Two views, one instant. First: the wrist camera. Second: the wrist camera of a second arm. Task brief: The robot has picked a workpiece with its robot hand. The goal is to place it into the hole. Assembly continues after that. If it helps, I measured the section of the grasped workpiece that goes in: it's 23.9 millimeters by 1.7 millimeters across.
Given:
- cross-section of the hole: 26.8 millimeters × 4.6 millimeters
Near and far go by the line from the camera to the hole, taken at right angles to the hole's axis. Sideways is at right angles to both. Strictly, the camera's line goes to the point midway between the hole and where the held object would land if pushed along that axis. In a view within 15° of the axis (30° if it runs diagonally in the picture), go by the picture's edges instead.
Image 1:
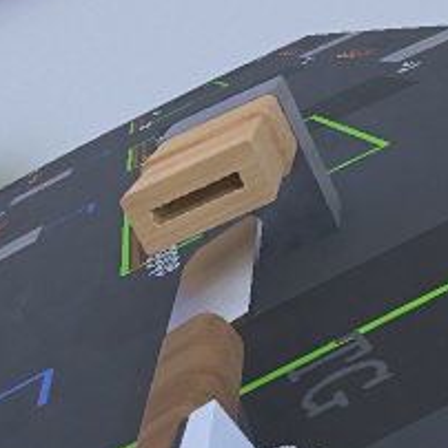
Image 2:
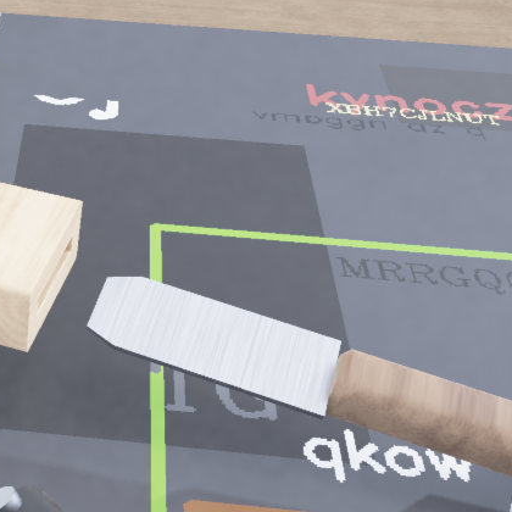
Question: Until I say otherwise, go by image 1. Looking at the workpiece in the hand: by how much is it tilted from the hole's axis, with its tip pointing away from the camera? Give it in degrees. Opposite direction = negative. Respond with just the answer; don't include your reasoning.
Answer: -3
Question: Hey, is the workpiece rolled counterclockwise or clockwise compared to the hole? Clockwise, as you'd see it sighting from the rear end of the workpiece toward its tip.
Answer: Counterclockwise
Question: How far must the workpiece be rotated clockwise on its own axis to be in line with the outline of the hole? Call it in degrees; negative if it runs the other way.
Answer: 10
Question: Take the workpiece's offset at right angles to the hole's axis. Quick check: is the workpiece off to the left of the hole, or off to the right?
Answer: It's off to the right.
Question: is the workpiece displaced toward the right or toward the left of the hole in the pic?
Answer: toward the right
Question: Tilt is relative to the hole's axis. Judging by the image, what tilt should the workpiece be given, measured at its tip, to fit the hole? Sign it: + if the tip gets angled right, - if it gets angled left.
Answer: 5°
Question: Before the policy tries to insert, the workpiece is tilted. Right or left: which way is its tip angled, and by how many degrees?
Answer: Left, 5 degrees
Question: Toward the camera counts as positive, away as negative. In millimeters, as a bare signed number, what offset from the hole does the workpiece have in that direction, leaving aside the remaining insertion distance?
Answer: -2
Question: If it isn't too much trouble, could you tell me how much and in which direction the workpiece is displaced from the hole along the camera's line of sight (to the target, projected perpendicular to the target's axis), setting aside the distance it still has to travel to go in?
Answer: 2 mm away from the camera
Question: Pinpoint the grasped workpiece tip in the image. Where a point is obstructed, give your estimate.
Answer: (225, 233)
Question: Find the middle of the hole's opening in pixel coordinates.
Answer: (196, 199)
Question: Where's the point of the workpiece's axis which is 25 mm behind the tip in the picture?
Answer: (217, 272)
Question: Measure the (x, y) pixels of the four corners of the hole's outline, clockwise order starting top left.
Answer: (150, 211), (236, 172), (244, 187), (157, 225)
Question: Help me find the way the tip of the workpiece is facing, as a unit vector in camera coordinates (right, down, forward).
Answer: [-0.05, -0.47, 0.88]
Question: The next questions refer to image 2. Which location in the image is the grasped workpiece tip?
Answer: (97, 302)
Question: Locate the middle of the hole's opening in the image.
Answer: (55, 274)
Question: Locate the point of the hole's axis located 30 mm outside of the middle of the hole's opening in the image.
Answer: (175, 304)
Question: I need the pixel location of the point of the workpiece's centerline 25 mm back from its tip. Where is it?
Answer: (192, 333)
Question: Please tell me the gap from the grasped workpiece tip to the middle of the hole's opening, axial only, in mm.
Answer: 10
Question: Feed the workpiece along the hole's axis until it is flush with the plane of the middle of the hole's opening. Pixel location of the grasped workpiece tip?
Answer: (59, 292)
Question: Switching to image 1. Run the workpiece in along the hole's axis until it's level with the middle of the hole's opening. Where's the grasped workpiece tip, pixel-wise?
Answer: (229, 222)
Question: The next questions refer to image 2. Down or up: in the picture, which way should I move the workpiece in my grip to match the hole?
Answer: up
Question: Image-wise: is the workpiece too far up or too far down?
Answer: Too far down
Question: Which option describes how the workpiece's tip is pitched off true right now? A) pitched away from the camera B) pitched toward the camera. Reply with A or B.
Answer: B
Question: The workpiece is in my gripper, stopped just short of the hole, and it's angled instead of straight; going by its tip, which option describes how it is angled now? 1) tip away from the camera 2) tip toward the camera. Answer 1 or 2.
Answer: 2
